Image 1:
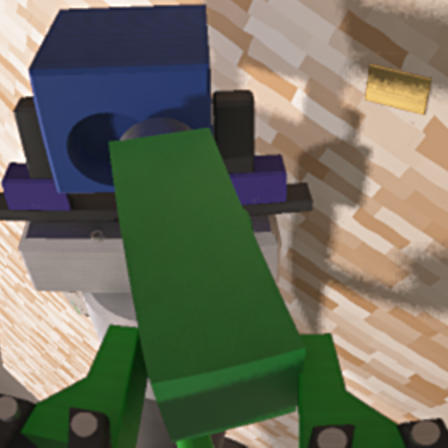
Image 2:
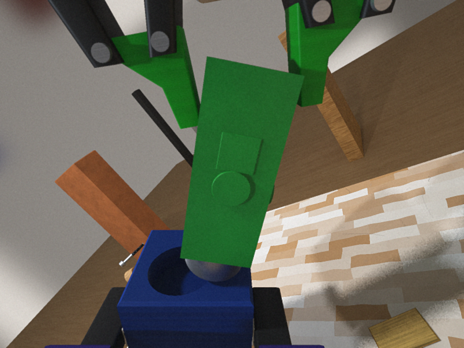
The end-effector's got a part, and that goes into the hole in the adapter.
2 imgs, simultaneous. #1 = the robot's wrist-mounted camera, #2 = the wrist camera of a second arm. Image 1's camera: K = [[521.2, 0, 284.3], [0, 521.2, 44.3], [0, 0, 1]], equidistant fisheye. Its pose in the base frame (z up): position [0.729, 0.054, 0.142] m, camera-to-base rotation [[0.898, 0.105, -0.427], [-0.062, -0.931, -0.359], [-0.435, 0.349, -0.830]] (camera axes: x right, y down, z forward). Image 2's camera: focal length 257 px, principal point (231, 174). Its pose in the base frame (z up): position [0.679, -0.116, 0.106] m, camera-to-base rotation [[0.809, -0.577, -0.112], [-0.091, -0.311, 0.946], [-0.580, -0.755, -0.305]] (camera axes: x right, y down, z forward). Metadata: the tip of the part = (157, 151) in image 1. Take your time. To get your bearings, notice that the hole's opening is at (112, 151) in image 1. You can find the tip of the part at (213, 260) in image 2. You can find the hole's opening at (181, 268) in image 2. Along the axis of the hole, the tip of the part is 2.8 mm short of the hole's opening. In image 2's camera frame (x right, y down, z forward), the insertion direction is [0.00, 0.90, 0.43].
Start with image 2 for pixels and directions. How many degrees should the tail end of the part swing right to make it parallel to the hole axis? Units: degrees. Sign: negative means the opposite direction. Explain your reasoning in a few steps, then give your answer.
Tip at (213, 260)
50 mm back along its center line: (235, 150)
If it were straight, that would be at (208, 149)
The difference has a component of 26.2 px right
At about 2.86 px/mm, that's 26.2 / 2.86 = 9.2 mm
Its tail end leans asin(9.2 / 50) = 11° that way, so its tip points left
So: -11

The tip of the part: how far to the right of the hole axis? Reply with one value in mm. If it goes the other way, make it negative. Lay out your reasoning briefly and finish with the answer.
Tip at (213, 260), hole at (181, 268)
Gap along the axis ≈ 2.8 mm
Pushed straight in, it lands at (213, 264)
Its miss has a component of 32.5 px right
Scale that way ≈ 2.36 px/mm
Offset = 32.5 / 2.36 = 13.8 mm
So: 13.8
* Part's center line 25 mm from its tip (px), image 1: (173, 210)
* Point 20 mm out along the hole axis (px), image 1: (105, 199)
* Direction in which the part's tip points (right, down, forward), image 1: [-0.34, -0.42, 0.84]
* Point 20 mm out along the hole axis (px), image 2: (177, 229)
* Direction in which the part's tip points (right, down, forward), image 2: [-0.18, 0.90, 0.40]
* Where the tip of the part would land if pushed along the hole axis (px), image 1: (158, 145)
